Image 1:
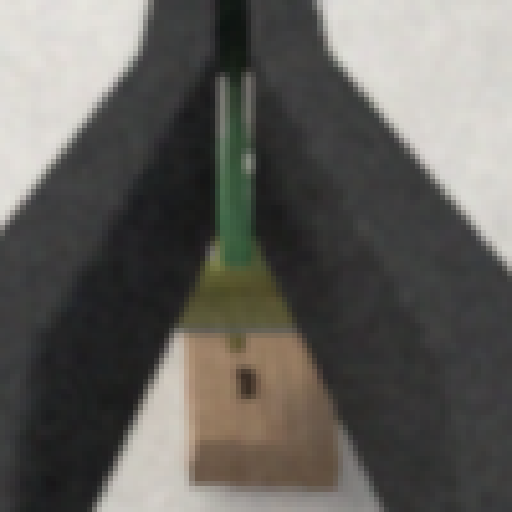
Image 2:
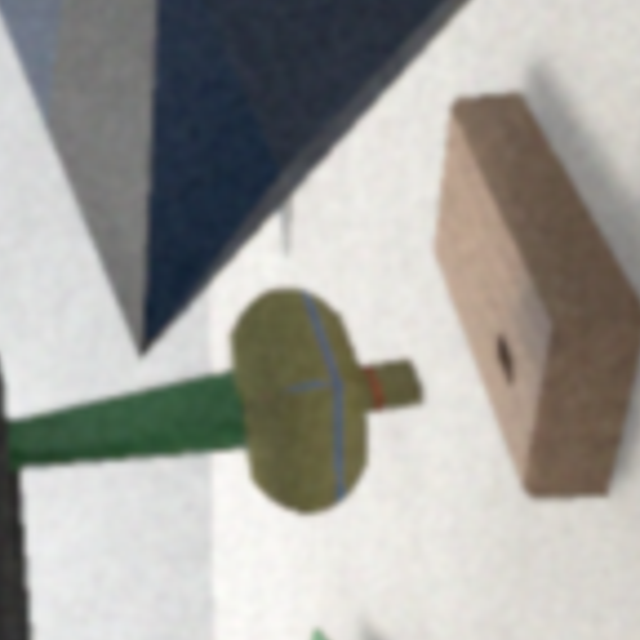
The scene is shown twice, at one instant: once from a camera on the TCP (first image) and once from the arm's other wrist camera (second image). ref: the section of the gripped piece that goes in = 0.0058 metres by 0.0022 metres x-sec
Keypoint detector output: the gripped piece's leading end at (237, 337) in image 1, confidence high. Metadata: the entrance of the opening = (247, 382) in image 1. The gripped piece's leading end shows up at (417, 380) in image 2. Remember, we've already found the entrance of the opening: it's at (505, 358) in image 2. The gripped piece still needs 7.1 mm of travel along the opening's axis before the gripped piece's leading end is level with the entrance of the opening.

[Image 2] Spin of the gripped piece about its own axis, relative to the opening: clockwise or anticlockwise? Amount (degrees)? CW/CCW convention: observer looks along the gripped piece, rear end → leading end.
Unclear from this view: somewhere between 20 deg clockwise and 10 deg anticlockwise. A closer look or another angle would help.
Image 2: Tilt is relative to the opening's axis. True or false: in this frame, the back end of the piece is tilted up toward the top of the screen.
False
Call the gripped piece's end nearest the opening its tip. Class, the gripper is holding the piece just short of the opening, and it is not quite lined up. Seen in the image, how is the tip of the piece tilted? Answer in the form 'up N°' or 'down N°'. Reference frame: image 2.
up 6°
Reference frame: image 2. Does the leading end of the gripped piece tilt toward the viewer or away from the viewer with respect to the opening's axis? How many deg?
1 deg away
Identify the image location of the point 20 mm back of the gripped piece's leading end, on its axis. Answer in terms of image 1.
(235, 210)
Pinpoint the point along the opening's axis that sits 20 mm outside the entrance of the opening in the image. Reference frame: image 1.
(260, 252)
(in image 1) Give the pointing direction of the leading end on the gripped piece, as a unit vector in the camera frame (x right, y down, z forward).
[0.05, 0.84, 0.55]
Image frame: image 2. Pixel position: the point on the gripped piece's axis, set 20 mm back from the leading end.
(188, 416)
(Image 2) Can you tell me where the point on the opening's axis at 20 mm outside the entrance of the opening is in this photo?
(267, 371)
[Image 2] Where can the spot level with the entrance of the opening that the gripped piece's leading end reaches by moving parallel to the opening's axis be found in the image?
(502, 376)
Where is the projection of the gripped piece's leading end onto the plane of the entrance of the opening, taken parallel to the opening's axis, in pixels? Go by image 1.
(232, 382)
